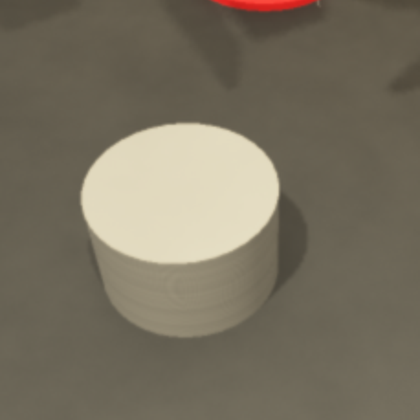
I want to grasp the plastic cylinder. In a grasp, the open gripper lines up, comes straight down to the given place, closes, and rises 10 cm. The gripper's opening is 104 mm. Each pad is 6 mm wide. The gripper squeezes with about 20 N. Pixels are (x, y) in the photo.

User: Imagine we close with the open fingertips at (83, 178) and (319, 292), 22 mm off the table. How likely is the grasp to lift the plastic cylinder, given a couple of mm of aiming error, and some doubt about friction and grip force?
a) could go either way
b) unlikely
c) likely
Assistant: c
